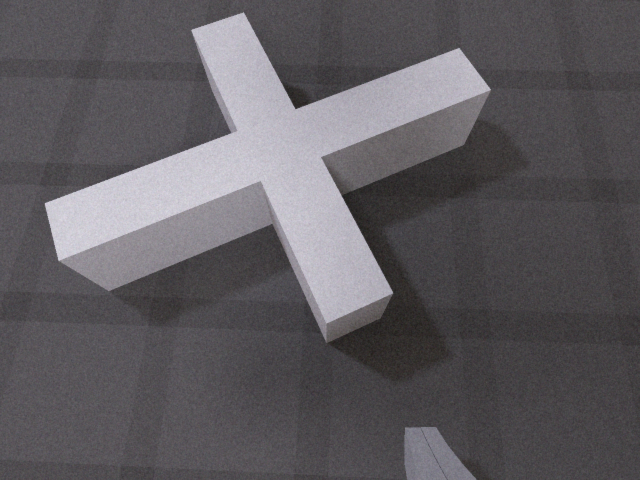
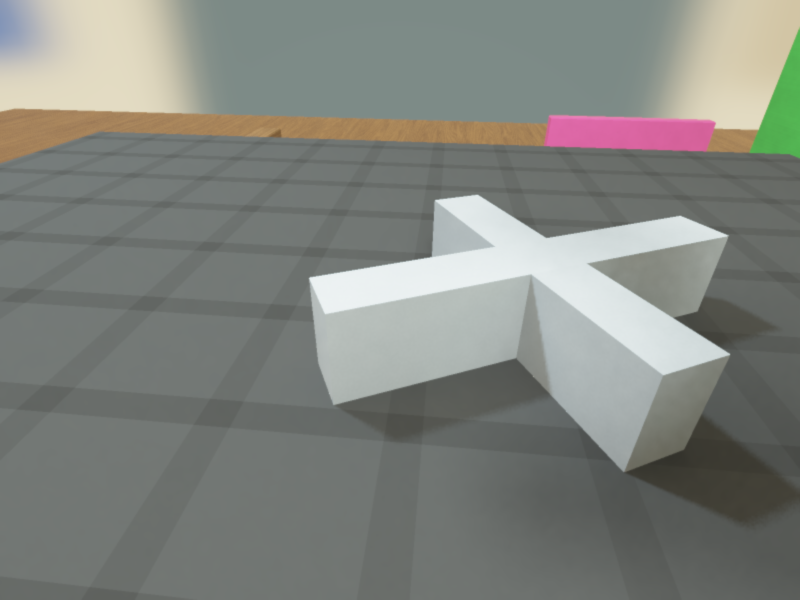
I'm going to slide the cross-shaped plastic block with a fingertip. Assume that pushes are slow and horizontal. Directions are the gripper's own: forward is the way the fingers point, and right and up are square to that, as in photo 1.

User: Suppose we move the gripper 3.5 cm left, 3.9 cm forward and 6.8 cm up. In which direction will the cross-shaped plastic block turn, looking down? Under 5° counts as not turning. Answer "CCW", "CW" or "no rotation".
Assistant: no rotation
